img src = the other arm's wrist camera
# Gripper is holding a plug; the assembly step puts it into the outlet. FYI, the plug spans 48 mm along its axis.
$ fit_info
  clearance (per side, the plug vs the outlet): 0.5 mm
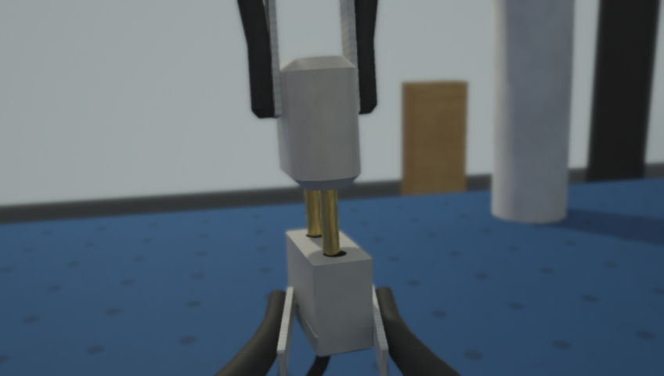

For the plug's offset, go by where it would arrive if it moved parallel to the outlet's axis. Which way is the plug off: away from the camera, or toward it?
toward

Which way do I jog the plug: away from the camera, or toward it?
away
